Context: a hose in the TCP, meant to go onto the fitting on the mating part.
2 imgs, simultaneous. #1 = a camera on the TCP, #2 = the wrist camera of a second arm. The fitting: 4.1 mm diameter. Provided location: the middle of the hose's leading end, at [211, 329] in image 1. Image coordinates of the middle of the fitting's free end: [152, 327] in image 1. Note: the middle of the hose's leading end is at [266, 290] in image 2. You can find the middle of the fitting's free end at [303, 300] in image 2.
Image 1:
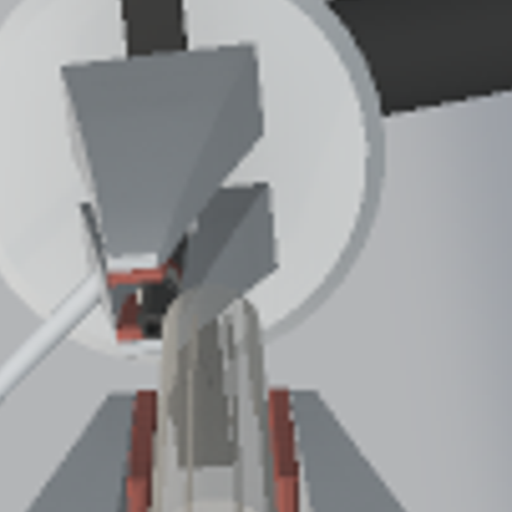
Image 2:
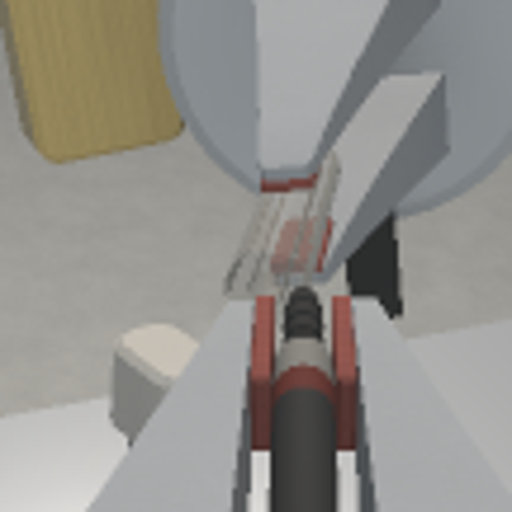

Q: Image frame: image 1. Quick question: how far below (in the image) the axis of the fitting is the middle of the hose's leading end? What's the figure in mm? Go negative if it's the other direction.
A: -5.2
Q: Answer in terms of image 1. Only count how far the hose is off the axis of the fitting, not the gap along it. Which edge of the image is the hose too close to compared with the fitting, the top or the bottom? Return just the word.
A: top
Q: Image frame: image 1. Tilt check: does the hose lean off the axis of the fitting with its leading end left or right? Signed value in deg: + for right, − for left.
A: -1
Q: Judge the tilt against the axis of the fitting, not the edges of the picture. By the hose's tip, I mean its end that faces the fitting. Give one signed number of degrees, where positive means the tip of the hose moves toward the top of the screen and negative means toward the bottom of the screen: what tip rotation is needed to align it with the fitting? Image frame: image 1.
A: -6
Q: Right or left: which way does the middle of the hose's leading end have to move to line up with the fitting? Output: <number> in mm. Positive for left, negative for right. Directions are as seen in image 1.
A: 7.0
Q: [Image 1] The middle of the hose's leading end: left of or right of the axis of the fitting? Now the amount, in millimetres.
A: Right, 7.0 mm
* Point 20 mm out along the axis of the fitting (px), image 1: [143, 374]
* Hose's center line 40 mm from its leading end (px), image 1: [213, 505]
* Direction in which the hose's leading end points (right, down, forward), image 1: [0.01, -0.43, 0.90]
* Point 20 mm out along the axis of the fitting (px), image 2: [303, 234]
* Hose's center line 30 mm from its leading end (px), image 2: [293, 209]
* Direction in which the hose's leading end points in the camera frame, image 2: [-0.10, 0.41, -0.91]
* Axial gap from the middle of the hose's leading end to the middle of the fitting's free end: 21.5 mm
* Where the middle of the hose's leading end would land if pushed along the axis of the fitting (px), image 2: [261, 366]
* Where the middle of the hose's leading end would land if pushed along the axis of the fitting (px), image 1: [213, 283]
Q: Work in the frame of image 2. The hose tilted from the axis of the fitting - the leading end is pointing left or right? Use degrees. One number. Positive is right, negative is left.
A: -6
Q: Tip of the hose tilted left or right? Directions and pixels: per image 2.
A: Left
